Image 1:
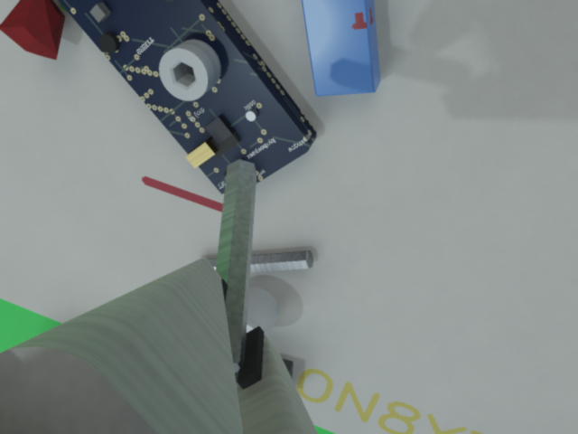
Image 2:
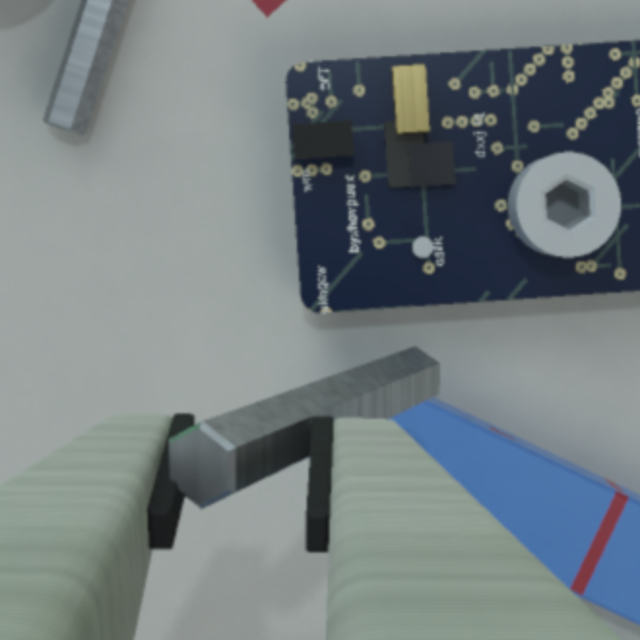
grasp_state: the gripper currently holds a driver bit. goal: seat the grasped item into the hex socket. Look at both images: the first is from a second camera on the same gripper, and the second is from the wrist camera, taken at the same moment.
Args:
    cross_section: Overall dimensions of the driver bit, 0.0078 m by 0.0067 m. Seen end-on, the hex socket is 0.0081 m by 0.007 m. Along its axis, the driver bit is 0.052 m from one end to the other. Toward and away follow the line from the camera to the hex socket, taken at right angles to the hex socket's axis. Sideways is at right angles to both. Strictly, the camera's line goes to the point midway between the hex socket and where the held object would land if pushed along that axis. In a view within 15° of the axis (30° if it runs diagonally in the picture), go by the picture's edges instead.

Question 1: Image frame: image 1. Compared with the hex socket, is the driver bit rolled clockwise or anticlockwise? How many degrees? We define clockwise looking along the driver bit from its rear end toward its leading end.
5° clockwise
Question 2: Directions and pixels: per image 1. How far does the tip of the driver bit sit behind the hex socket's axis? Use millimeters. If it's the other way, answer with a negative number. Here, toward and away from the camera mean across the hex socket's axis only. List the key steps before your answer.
Leading end at (242, 168), hex socket at (183, 75)
Gap along the axis ≈ 37.2 mm
Pushed straight in, it lands at (286, 113)
Its miss has a component of 51.8 px toward the viewer
Scale that way ≈ 2.8 px/mm
Offset = 51.8 / 2.8 = 18.5 mm
Answer: -18.5
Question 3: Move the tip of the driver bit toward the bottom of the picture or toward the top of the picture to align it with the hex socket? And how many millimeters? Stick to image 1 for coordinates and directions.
29.4 mm up
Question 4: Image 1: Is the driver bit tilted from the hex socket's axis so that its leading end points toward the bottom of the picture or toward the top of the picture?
up
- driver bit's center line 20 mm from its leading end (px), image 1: (236, 232)
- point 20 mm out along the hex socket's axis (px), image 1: (151, 97)
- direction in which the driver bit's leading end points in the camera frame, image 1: [0.01, -0.79, 0.62]
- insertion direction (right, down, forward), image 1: [0.29, -0.52, 0.80]
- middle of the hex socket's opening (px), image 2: (568, 204)
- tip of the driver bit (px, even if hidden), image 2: (416, 375)
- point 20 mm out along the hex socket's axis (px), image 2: (595, 202)
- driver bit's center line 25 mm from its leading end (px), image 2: (332, 410)
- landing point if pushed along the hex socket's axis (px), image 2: (402, 345)
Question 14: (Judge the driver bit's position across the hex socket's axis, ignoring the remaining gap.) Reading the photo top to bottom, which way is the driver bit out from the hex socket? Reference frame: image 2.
Toward the bottom
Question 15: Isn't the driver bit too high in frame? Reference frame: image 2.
No
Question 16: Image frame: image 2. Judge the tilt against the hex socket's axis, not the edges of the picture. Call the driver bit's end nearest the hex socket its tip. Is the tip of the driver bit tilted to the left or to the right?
The tip is tilted to the right.
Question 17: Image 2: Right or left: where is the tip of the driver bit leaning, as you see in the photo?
right
